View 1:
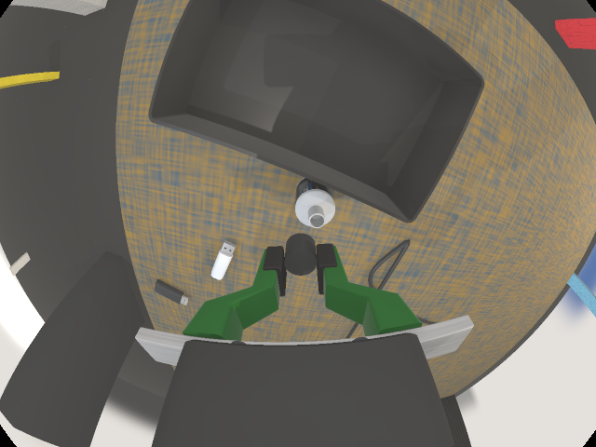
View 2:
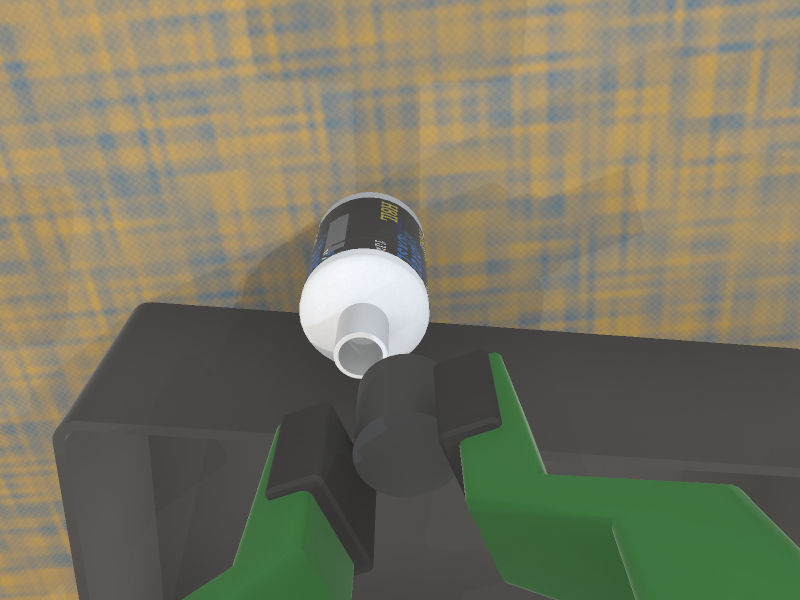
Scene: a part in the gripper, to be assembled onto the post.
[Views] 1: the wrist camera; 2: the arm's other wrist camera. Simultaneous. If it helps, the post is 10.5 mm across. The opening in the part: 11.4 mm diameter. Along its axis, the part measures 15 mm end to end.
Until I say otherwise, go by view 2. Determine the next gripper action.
Move the part 8.3 mm to the left and 6.8 mm away from the viewer. Then slide it straight on.
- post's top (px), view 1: (317, 221)
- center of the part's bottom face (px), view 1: (300, 245)
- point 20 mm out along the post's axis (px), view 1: (319, 238)
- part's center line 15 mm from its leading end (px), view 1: (300, 262)
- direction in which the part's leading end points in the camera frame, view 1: [0.00, -0.47, 0.88]
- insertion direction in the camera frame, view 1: [0.00, -0.47, 0.88]
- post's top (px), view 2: (360, 356)
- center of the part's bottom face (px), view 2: (406, 394)
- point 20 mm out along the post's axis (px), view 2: (355, 419)
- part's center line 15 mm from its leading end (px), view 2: (407, 453)
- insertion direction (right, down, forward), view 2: [0.00, -0.47, 0.88]
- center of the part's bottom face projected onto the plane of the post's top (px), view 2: (405, 327)
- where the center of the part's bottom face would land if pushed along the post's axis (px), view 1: (300, 225)
